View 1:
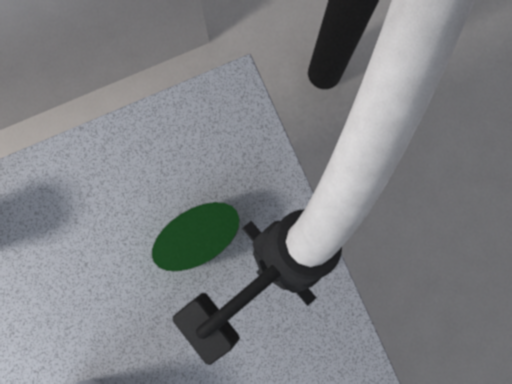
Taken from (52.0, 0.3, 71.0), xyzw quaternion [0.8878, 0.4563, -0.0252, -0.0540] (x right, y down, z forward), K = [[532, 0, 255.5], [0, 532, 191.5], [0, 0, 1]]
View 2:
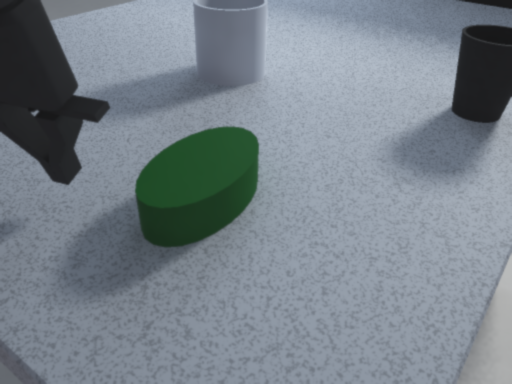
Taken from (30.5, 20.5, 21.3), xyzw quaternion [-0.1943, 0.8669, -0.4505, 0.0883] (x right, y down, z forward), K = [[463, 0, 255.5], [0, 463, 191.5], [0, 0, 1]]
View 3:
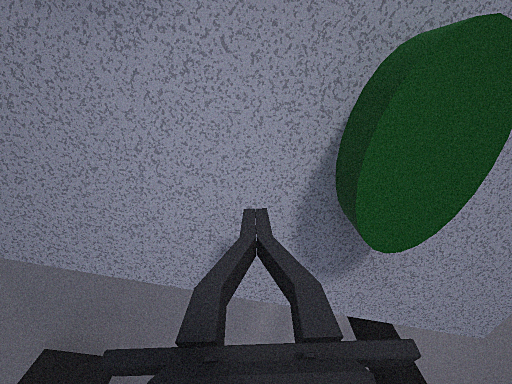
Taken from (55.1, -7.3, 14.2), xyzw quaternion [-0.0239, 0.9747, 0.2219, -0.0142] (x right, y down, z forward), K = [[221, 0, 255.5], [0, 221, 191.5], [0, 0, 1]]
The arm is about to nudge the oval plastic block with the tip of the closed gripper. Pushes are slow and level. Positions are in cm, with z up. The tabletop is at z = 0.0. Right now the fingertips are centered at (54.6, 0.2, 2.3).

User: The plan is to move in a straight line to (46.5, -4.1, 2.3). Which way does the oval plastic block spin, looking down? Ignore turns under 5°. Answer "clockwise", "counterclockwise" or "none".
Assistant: none
